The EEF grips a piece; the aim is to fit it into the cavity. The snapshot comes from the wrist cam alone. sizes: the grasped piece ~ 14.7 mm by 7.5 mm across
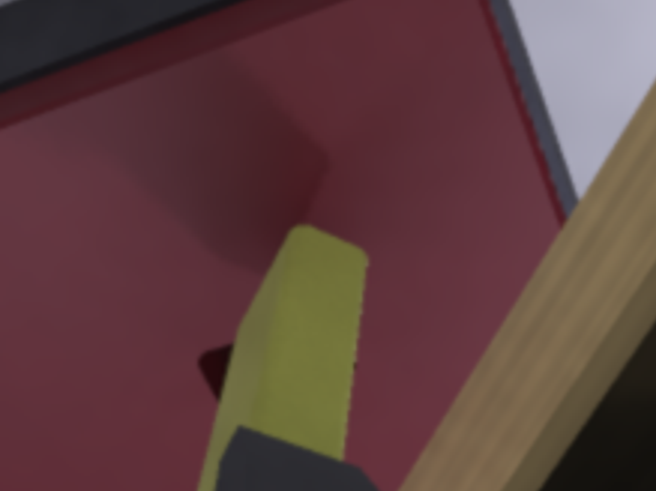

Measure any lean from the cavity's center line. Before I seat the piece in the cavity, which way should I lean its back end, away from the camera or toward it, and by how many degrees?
Toward the camera, by 2 degrees.
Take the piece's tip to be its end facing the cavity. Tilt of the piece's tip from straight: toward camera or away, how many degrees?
Toward, 2°
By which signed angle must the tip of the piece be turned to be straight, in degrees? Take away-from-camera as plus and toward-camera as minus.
+2°
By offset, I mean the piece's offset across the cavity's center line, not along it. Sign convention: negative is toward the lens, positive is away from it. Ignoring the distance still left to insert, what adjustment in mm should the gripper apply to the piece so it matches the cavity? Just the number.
14.1
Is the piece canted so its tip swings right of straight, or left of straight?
Right
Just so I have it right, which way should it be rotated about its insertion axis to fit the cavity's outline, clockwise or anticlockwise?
Clockwise
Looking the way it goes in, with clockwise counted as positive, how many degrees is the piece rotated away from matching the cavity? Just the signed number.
-43
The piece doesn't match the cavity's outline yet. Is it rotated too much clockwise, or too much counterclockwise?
It's rotated too much counterclockwise.
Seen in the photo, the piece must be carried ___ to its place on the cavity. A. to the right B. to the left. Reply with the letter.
B
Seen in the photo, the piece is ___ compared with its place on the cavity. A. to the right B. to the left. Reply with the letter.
A
